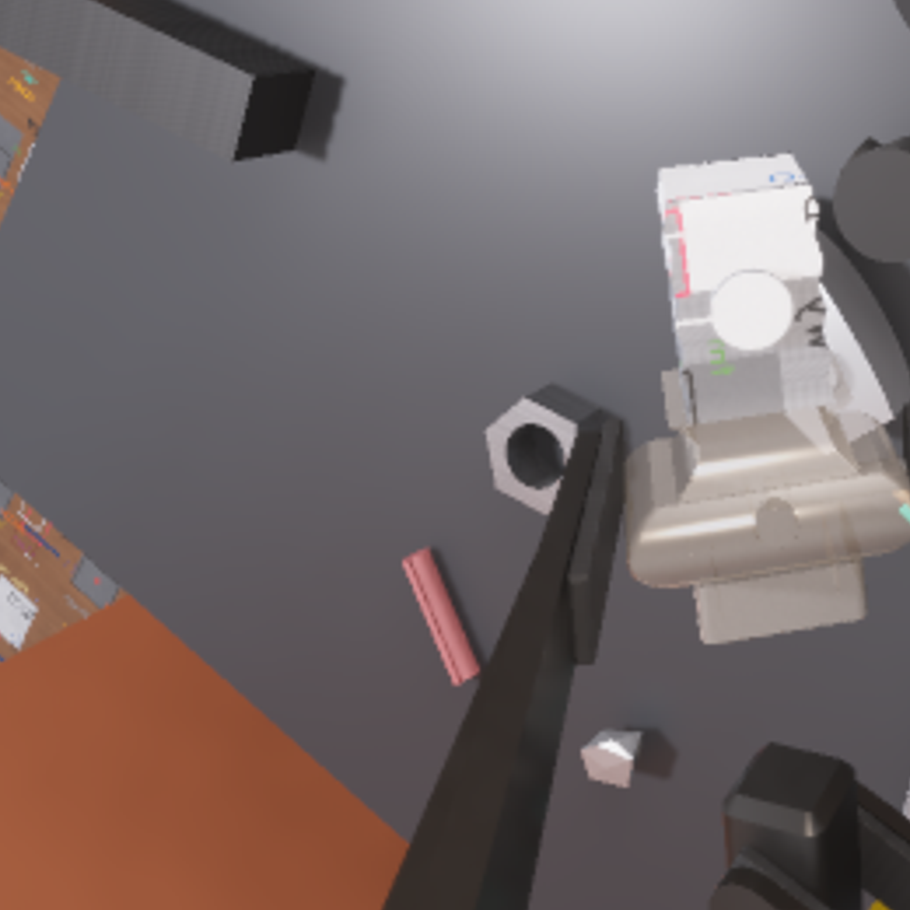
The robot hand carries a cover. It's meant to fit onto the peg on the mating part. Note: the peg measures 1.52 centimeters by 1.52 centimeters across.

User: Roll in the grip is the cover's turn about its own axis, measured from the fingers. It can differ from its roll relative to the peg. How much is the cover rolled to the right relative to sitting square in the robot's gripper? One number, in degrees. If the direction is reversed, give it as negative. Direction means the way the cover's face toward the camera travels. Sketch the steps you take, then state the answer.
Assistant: Across its leading end, its midline runs from (696, 601) to (855, 575)
Square in the fingers, that would run from (695, 597) to (856, 579)
So it's rolled about 6° to the right
Answer: 6
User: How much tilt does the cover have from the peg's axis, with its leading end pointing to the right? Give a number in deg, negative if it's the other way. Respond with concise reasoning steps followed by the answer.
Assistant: Leading end at (776, 588)
50 mm back along its center line: (736, 224)
If it were straight, that would be at (752, 224)
The difference has a component of 15.5 px to the left
At about 8.19 px/mm, that's 15.5 / 8.19 = 1.9 mm
Its back end leans asin(1.9 / 50) = 2° that way, so its leading end points to the right
Answer: 2
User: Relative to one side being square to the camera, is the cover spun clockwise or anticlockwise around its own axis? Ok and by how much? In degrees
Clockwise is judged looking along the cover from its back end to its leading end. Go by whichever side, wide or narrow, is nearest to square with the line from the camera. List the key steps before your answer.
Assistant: Across its leading end, its midline runs from (696, 601) to (855, 575)
Square to the camera, that would run from (695, 598) to (856, 578)
So it's rolled about 4° anticlockwise
Answer: 4 deg anticlockwise
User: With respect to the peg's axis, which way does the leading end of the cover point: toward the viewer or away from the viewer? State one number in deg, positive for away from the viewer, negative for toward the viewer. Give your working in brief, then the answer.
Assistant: If it were straight, the cover would be seen about 58° from end-on
It's seen about 59° from end-on
Its back end leans 59 - 58 = 1° away from the viewer, so its leading end points toward the viewer
Answer: -1
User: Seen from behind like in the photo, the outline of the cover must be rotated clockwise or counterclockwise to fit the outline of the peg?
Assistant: clockwise
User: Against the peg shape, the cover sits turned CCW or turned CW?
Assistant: CCW
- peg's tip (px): (789, 776)
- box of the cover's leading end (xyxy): [690, 536, 870, 648]
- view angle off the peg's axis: 52 deg
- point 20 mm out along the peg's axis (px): (780, 646)
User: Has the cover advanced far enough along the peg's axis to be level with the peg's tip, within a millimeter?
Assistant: no
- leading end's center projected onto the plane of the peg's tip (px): (788, 776)
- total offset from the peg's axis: 0.1 mm
